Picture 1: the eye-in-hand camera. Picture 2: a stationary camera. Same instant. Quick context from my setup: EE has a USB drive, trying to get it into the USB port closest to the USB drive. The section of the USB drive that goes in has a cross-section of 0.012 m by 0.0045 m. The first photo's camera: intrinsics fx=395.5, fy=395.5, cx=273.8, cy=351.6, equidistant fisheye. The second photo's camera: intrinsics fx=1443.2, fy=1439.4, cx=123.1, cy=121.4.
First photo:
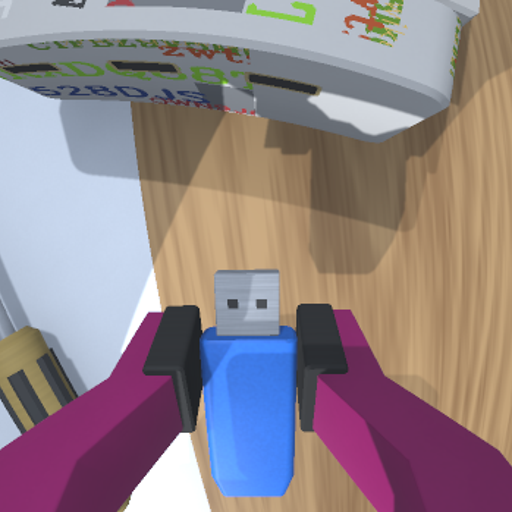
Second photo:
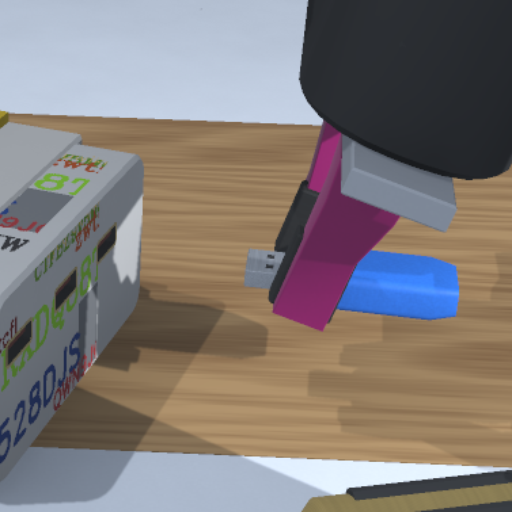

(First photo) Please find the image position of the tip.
(247, 271)
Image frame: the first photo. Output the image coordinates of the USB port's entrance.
(282, 83)
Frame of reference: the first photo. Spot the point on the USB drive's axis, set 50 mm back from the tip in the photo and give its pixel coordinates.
(253, 485)
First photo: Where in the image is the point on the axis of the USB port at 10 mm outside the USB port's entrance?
(271, 132)
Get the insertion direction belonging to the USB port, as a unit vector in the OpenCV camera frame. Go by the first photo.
[0.20, -0.92, -0.33]
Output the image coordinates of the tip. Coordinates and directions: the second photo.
(246, 267)
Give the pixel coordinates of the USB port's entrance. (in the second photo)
(106, 243)
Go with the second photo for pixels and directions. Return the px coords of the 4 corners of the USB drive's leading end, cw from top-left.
(248, 248), (247, 264), (243, 286), (245, 270)
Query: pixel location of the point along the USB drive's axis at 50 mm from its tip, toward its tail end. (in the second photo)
(453, 290)
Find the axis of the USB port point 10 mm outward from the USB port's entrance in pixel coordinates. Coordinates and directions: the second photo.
(143, 250)
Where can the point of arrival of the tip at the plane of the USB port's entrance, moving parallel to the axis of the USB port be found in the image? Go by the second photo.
(107, 240)
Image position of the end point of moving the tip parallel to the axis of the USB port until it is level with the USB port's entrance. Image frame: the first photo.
(287, 83)
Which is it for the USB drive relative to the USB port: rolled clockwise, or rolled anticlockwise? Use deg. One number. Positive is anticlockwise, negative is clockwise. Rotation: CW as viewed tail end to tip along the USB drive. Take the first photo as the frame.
0
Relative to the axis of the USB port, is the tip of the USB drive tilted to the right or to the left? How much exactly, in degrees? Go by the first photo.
Left, 12°
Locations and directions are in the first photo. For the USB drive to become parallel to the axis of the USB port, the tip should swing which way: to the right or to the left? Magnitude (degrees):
Right, 12°
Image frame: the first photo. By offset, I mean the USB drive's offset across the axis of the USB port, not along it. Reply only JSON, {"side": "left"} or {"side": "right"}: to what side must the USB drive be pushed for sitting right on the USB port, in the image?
{"side": "left"}
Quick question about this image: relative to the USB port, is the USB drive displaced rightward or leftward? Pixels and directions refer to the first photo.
It's displaced rightward.
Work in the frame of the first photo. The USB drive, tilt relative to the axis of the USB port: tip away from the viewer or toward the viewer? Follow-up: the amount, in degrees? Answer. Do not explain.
Toward, 1°
